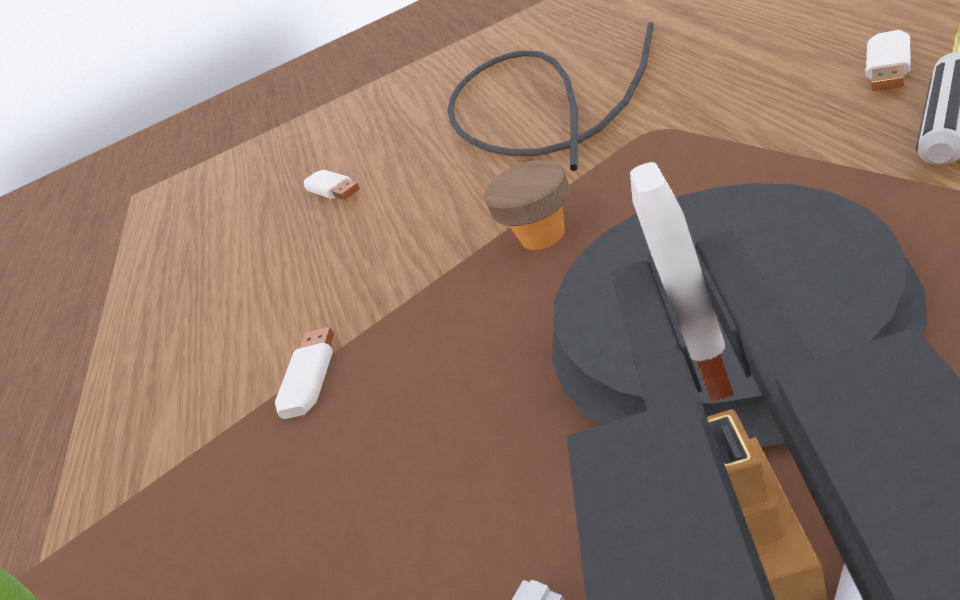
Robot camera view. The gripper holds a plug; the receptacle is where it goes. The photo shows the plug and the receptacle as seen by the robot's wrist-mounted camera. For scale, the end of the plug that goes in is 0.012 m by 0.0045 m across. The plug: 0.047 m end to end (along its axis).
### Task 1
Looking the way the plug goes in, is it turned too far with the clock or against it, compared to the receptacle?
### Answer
With it
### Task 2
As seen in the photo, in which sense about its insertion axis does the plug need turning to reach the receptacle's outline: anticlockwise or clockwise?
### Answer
anticlockwise
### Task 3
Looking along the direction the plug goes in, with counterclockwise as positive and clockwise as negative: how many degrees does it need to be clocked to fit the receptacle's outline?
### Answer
3°
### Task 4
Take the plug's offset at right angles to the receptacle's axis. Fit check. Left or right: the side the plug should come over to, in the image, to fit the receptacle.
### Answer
Left
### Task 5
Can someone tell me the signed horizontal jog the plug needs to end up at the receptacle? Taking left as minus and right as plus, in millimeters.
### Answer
-0.7 mm
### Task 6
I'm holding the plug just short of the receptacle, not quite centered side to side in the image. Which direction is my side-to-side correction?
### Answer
Leftward.
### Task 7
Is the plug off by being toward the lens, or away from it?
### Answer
Toward the lens, 0.7 mm.
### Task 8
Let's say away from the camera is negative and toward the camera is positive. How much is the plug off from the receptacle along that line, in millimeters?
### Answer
+0.7 mm
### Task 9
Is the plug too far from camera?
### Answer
No
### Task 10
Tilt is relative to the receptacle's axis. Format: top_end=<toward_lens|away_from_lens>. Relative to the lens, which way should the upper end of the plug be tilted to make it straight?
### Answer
top_end=toward_lens
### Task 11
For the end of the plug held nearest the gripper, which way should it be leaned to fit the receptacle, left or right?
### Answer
right
